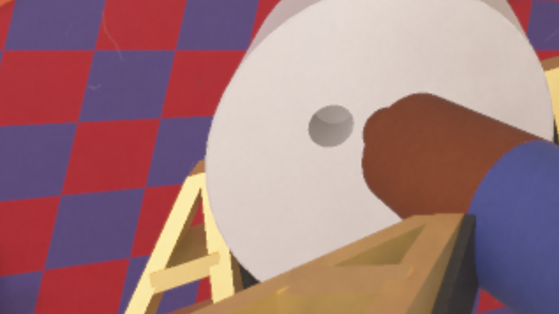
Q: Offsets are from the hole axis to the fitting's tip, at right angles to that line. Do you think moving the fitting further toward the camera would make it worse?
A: Yes
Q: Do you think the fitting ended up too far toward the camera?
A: Yes
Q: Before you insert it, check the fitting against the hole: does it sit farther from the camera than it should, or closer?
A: Closer
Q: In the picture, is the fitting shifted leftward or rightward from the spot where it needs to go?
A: It's shifted rightward.
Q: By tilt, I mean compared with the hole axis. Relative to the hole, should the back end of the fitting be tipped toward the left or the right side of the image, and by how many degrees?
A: Toward the left side, 26.8 degrees
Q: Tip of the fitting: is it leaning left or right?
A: Left.
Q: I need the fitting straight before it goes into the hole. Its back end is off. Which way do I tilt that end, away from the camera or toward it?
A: Away from the camera.
